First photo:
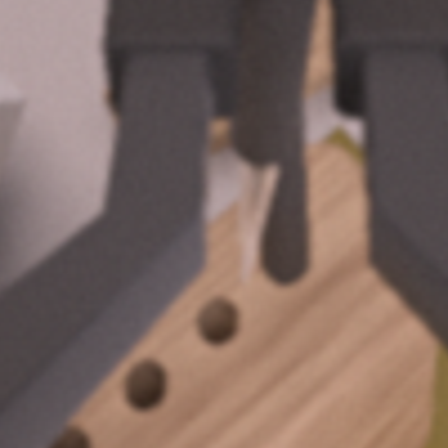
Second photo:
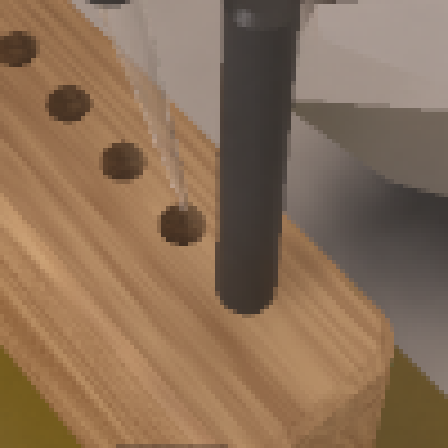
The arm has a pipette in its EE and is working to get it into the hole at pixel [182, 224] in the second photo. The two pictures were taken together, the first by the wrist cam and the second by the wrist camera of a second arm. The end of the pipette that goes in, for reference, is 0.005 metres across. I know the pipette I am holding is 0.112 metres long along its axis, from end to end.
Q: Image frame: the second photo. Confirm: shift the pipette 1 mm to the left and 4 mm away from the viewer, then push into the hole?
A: No. Swing the pipette's tail end 7.8° to the right and 5.4° away from the viewer, pivoting on its tip. Then make that move, and guide it straight in.
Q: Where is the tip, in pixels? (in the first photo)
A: (244, 279)
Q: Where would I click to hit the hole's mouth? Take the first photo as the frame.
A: (218, 320)
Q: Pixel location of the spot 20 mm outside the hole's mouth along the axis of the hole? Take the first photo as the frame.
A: (209, 253)
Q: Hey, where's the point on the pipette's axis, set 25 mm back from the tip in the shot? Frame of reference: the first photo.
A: (252, 216)
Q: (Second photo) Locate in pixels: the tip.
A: (186, 208)
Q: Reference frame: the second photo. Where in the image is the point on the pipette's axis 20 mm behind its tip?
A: (162, 131)
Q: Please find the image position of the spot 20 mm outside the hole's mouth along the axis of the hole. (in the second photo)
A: (181, 139)
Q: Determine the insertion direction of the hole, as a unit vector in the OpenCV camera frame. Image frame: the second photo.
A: [0.07, 0.67, 0.74]
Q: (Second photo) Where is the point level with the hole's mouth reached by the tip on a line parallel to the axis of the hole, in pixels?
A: (187, 253)
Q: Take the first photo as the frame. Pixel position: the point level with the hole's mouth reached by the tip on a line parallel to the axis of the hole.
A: (248, 316)
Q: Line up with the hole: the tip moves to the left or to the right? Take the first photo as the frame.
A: Left
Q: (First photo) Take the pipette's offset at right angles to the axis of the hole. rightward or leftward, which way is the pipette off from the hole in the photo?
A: rightward
